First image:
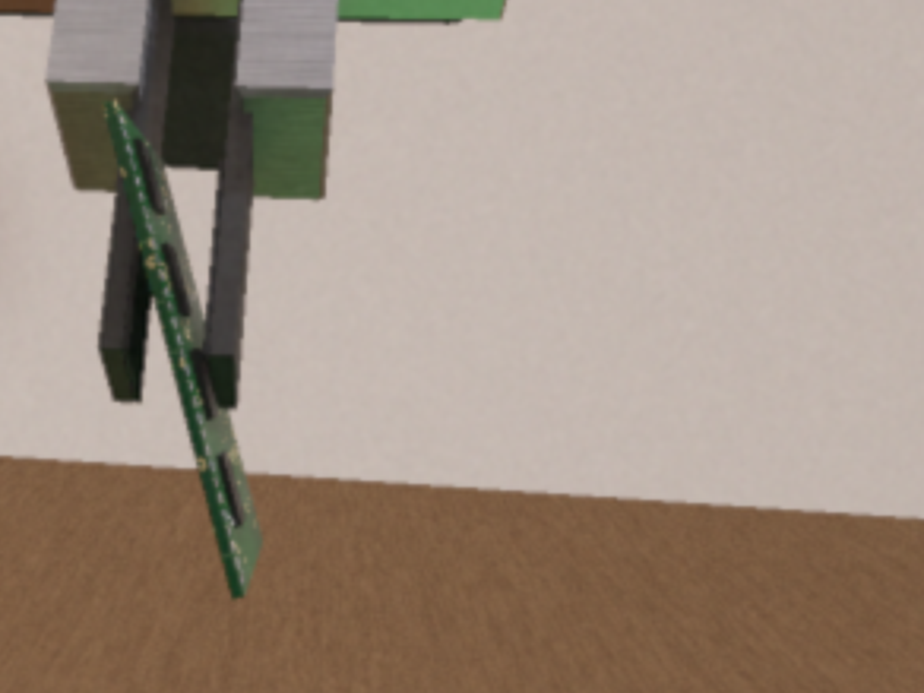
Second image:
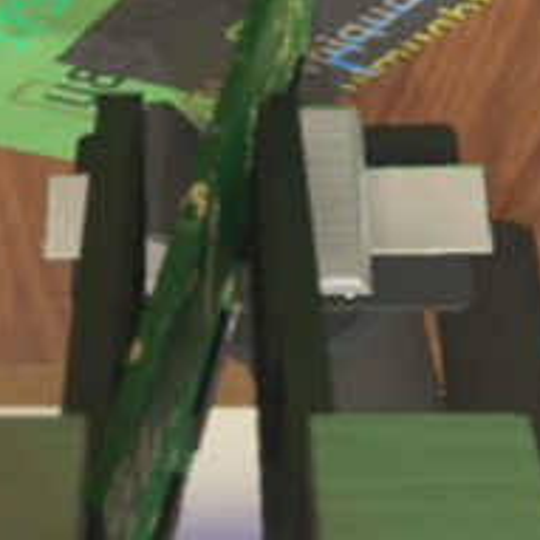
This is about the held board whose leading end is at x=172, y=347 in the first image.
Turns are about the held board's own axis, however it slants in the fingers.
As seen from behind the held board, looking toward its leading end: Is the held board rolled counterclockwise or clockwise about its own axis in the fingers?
clockwise

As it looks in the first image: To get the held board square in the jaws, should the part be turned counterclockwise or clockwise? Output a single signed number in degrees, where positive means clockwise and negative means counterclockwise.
18

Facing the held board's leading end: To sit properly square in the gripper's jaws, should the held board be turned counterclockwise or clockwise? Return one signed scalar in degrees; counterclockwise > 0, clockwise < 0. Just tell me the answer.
-18

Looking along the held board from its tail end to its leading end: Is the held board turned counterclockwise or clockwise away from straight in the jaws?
clockwise
